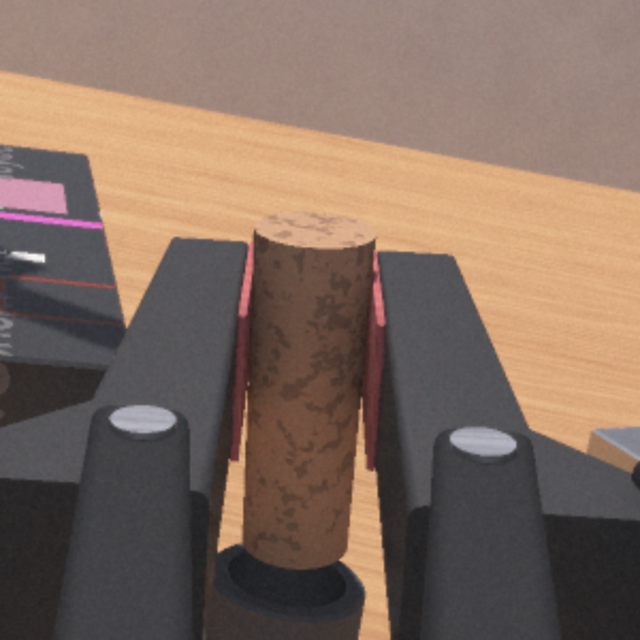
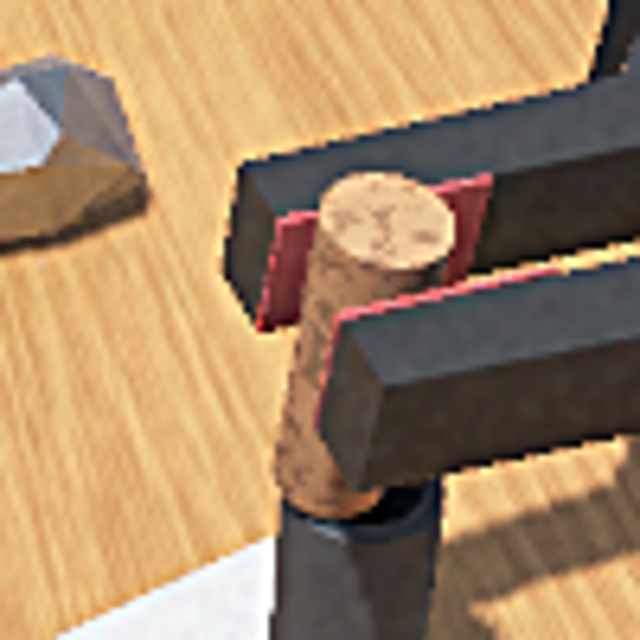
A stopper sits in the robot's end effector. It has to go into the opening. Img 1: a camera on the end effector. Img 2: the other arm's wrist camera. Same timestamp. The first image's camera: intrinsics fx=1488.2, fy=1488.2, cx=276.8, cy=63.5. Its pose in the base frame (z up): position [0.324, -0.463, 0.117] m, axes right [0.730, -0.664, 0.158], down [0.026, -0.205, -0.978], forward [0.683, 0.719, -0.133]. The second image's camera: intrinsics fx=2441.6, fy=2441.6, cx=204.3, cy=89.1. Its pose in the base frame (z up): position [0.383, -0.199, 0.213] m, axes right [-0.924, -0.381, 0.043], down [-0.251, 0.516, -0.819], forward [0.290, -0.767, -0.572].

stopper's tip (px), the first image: (294, 542)

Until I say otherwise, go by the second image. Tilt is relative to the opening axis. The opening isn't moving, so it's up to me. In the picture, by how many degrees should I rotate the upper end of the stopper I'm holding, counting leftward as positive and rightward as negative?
5.3°

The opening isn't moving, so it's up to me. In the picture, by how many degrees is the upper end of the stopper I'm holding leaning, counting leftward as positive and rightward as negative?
-5.3°
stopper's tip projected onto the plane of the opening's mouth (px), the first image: (291, 559)
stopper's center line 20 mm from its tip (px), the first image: (306, 357)
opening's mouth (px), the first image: (287, 576)
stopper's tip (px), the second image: (327, 474)
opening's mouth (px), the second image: (364, 481)

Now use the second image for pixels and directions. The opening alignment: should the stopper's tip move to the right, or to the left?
right

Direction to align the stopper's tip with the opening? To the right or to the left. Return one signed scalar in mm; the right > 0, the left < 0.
4
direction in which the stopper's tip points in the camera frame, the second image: [-0.13, 0.77, 0.63]
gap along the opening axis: 2 mm

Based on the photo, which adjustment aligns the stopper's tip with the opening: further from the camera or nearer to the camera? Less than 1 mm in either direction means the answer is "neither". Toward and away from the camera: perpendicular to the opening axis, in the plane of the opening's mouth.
further
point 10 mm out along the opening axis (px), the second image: (372, 404)

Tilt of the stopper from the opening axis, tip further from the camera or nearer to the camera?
further
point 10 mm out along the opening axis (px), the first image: (303, 482)
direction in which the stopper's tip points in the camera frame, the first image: [-0.06, 0.98, 0.18]
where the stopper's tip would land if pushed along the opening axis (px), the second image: (326, 488)
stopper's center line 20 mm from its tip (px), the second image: (362, 327)
